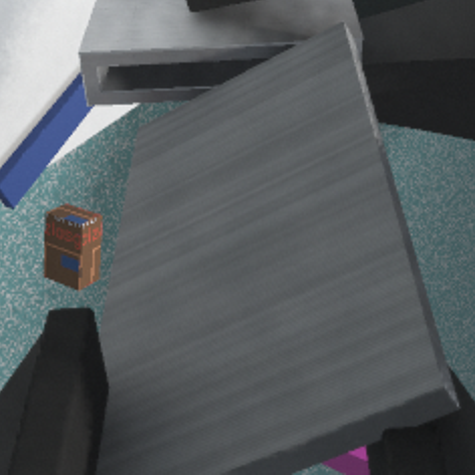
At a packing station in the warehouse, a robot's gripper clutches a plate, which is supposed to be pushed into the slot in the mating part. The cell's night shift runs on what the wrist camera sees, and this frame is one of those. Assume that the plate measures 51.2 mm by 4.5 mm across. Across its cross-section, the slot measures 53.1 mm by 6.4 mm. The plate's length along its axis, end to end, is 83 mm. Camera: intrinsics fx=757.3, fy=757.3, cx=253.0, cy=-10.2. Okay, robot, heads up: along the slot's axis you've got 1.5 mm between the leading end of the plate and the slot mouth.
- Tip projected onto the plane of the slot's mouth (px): (242, 79)

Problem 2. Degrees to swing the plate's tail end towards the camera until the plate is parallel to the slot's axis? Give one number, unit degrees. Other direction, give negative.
-1
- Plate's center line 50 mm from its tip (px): (246, 259)
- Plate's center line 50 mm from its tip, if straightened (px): (247, 263)

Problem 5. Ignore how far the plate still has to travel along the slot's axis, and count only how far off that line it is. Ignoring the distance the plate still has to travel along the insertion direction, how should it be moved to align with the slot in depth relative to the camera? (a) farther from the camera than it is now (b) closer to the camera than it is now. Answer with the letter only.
b

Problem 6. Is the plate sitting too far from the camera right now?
Yes
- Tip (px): (242, 83)

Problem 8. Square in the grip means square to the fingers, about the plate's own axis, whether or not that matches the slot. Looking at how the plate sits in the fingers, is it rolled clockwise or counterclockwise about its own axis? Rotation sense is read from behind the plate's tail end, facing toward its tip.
Counterclockwise
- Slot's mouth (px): (222, 73)

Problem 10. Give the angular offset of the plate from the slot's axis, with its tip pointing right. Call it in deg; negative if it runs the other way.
0

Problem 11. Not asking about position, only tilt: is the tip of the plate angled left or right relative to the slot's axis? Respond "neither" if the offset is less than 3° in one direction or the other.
neither

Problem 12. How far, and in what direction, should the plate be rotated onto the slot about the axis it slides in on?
28 degrees clockwise
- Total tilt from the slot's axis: 1°
